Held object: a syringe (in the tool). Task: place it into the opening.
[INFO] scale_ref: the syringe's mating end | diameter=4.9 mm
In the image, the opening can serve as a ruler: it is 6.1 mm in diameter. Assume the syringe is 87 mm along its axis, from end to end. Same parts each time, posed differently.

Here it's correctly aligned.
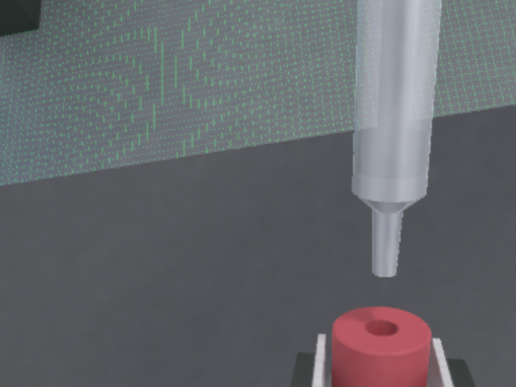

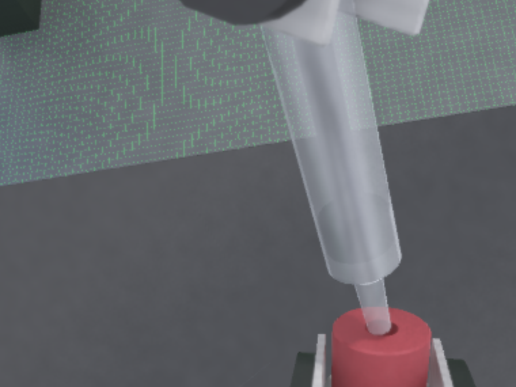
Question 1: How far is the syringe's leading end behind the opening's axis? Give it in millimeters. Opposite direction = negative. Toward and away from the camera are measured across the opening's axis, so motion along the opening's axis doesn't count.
-3
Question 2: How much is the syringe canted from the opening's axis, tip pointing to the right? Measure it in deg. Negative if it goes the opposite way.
12
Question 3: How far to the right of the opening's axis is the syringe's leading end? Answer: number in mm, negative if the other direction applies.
0
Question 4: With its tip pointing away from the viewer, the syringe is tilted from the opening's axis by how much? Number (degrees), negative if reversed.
14
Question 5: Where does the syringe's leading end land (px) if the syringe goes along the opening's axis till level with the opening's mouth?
(378, 336)
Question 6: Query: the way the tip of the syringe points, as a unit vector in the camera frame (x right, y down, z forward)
[0.26, 0.79, 0.56]

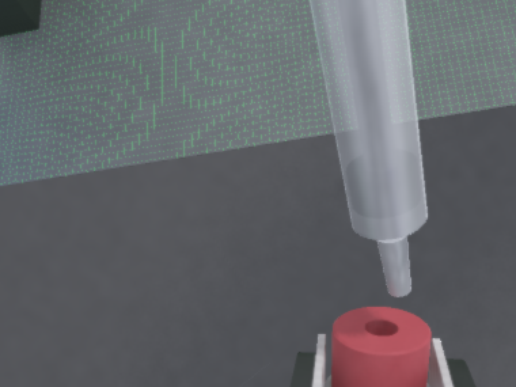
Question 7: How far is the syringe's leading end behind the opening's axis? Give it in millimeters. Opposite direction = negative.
-1
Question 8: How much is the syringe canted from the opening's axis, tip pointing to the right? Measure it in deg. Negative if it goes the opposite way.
10
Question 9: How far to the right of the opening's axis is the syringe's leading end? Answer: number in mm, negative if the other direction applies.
3
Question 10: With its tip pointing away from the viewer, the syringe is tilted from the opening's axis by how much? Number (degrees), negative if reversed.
14
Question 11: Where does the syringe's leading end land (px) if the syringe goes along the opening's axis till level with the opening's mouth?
(396, 332)
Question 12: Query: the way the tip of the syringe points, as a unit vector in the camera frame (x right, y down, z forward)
[0.22, 0.80, 0.56]

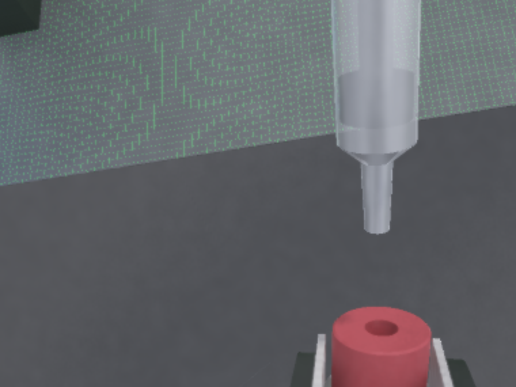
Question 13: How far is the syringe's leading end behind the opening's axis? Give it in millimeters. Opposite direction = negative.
-4
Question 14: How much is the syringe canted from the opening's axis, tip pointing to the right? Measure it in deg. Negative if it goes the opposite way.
3
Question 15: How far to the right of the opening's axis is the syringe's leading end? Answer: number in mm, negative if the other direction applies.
-2
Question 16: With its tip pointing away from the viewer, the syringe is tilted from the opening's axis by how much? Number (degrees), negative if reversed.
6
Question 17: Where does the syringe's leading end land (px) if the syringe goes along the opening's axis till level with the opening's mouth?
(371, 338)
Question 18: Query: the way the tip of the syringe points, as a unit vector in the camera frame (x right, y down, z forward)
[0.08, 0.87, 0.48]
